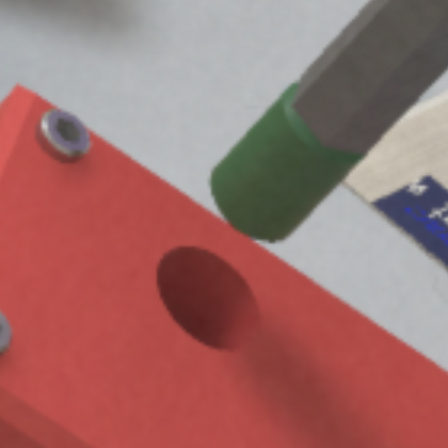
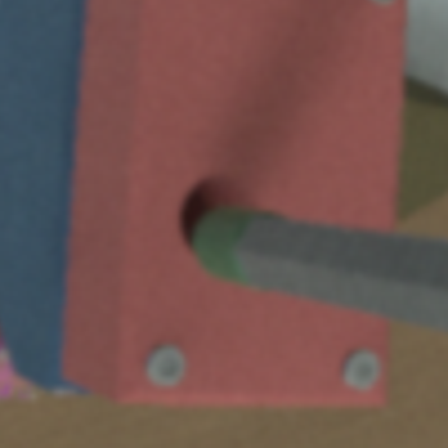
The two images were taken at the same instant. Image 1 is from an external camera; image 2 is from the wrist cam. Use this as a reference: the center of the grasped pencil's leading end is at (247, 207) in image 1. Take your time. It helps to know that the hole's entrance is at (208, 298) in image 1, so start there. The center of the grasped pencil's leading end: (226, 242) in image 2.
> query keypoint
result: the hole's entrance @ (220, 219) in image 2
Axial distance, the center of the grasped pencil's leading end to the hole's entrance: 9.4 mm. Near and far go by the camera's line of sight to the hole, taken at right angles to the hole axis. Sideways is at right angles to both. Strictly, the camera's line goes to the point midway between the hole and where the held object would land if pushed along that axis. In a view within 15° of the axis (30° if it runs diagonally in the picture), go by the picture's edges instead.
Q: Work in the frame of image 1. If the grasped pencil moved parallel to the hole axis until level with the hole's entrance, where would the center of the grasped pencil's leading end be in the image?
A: (191, 262)
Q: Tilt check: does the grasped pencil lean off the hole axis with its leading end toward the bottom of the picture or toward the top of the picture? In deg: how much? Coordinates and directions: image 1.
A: Down, 1 degree
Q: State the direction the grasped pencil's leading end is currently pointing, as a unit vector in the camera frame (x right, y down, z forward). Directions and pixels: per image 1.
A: [-0.52, 0.61, 0.60]
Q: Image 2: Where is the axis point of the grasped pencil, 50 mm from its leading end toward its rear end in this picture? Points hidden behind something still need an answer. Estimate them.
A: (413, 277)
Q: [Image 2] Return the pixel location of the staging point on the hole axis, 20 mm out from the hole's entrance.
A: (283, 225)
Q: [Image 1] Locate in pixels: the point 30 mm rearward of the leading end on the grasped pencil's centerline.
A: (432, 9)
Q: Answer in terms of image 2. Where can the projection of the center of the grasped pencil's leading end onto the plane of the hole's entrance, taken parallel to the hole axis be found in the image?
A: (199, 239)
